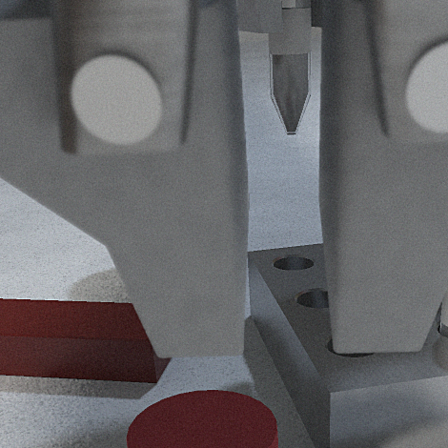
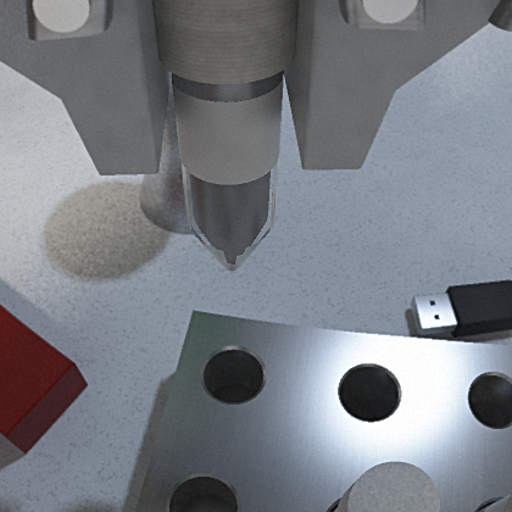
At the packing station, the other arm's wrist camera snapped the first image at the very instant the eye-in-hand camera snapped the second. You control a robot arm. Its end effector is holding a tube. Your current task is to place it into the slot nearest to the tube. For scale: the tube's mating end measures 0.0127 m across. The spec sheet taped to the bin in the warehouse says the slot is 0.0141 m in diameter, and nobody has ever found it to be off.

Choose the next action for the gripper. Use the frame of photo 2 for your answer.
It's lined up and straight, so guide it straight in.

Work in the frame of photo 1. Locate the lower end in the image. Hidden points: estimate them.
(291, 133)

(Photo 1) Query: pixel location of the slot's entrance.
(293, 262)

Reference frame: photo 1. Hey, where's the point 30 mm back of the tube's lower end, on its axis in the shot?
(289, 29)

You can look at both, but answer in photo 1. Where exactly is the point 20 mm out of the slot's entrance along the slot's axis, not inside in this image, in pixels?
(292, 205)

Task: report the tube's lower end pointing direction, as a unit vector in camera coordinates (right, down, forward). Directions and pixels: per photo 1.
[0.04, 0.87, 0.48]

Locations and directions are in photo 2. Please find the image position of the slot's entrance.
(233, 374)

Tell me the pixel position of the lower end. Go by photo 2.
(231, 263)

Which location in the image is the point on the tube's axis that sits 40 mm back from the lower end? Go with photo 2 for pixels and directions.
(226, 36)

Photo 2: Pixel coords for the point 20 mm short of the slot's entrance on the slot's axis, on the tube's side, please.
(232, 333)

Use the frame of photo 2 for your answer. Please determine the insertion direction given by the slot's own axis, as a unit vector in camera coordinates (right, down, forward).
[0.04, 0.73, 0.69]

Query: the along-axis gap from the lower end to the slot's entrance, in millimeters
43.2 mm

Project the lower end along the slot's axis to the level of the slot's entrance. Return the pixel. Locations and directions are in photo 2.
(233, 374)

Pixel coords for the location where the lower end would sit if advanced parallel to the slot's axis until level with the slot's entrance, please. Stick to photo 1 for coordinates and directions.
(293, 262)

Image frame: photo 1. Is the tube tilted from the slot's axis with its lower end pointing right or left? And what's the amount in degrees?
0°

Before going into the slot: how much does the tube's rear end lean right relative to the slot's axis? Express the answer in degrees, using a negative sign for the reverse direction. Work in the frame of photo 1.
0
